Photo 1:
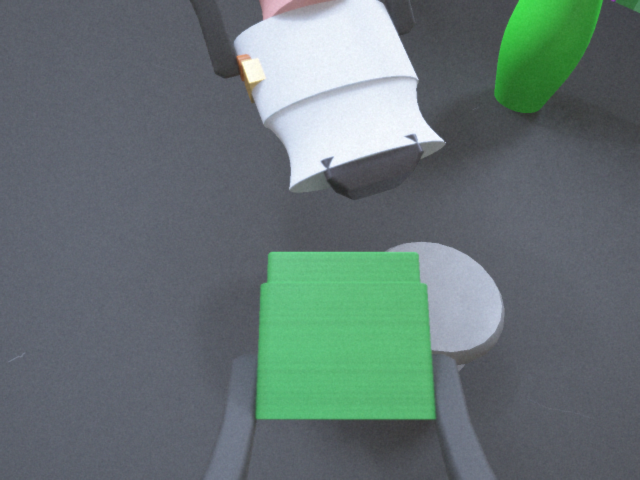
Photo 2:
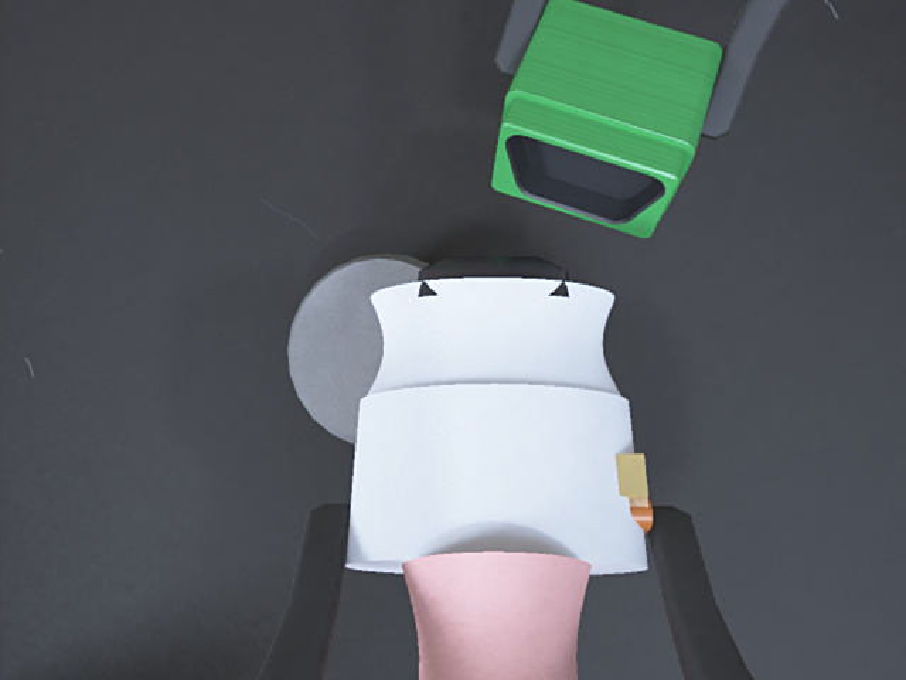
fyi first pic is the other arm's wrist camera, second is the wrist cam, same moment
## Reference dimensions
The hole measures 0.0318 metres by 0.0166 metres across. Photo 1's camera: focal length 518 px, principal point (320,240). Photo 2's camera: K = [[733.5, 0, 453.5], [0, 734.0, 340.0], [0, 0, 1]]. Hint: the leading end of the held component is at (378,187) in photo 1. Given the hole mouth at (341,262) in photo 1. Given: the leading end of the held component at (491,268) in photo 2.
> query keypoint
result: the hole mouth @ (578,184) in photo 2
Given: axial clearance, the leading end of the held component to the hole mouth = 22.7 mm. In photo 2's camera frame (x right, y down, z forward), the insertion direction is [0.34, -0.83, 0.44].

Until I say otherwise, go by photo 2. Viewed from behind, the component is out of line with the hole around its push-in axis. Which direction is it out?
Counterclockwise
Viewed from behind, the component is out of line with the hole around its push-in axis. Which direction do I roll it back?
Clockwise
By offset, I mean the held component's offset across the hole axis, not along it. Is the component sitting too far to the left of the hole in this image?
Yes
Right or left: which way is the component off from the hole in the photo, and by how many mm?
Left, 10.2 mm
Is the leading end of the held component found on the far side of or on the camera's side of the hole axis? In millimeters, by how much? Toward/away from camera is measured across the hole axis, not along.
far side, 5.4 mm
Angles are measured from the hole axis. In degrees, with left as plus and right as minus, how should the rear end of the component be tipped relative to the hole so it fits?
+19°
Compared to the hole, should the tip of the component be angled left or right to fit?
Right.
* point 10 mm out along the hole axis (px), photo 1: (341,225)
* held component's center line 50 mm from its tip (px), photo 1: (318,44)
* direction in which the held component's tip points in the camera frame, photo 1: [0.33, 0.90, -0.29]
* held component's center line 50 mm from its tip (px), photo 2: (495,524)
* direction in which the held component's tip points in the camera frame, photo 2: [0.01, -0.90, 0.44]
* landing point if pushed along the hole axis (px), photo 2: (526,183)
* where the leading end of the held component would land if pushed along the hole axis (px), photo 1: (381,267)
